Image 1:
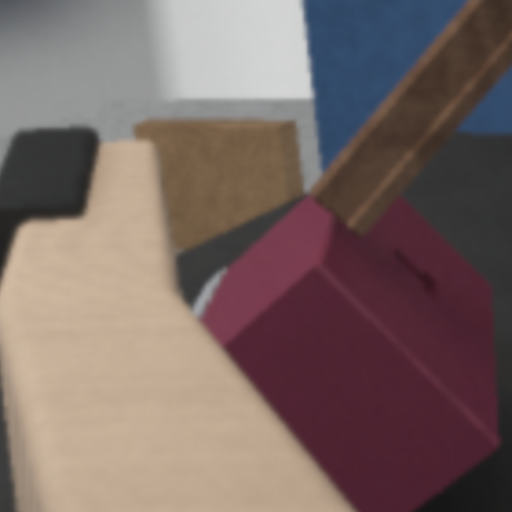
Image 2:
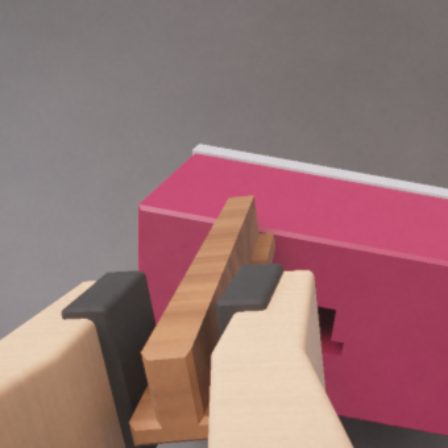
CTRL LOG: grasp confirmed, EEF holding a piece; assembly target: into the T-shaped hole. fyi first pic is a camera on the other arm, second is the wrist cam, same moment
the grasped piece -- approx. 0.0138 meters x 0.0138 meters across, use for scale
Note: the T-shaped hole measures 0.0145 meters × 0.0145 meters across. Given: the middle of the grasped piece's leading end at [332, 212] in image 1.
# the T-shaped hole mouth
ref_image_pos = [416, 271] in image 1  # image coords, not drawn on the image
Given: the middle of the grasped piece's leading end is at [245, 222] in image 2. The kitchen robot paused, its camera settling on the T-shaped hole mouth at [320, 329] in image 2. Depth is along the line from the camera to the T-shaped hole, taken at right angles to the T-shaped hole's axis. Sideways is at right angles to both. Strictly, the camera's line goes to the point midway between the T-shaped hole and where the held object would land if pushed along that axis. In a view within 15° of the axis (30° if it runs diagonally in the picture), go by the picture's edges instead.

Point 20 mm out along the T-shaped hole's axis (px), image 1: [477, 220]
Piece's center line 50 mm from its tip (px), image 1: [478, 41]
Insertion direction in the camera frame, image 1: [-0.64, 0.64, 0.42]
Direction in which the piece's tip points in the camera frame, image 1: [-0.58, 0.75, 0.32]
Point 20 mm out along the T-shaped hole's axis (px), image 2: [310, 368]
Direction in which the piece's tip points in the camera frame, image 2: [-0.02, -0.40, 0.92]
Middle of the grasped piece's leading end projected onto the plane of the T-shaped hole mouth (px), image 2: [247, 219]
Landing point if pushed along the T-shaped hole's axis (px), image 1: [326, 218]
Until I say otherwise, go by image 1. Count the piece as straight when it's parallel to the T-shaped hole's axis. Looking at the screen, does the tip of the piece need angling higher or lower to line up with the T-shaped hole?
Higher
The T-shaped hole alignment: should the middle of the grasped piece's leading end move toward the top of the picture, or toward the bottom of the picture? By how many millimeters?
Down, 24.0 mm
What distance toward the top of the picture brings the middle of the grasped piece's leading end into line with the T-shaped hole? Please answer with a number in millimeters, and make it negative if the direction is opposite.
-24.0
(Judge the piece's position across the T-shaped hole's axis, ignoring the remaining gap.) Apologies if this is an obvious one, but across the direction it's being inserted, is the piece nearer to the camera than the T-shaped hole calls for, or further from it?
nearer
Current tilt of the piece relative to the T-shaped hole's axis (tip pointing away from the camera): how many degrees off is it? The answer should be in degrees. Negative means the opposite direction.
-5
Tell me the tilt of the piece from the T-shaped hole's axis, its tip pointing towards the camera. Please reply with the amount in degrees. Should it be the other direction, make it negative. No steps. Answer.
+5
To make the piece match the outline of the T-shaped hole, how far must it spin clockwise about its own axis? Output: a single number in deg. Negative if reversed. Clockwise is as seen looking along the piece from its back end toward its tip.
+14
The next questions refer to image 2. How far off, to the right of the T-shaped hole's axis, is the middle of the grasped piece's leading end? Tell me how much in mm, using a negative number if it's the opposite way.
-29.0
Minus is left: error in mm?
-29.0 mm
